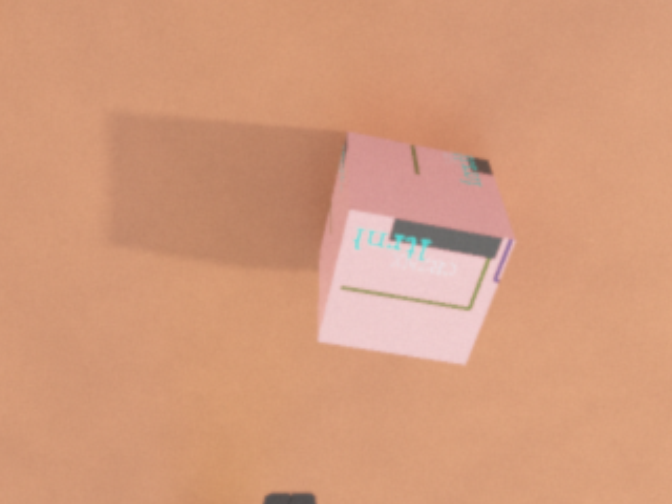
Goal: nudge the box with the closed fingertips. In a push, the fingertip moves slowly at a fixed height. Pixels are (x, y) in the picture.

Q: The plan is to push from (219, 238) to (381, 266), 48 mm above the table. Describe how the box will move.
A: It slides along with almost no turn.
